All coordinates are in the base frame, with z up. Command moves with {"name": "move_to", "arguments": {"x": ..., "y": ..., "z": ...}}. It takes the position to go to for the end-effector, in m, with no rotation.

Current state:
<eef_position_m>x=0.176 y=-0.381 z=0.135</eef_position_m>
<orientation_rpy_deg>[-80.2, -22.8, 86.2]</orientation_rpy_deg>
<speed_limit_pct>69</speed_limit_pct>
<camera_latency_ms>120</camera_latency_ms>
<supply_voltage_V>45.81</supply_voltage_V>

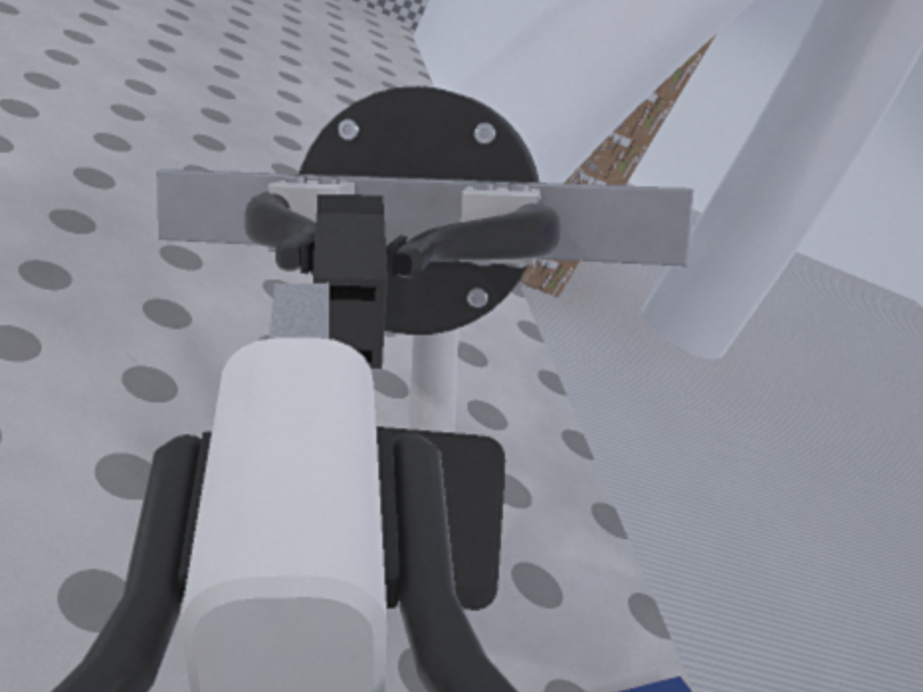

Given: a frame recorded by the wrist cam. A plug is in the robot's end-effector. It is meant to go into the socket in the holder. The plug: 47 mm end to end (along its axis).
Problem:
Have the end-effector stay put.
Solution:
{"name": "move_to", "arguments": {"x": 0.176, "y": -0.381, "z": 0.135}}
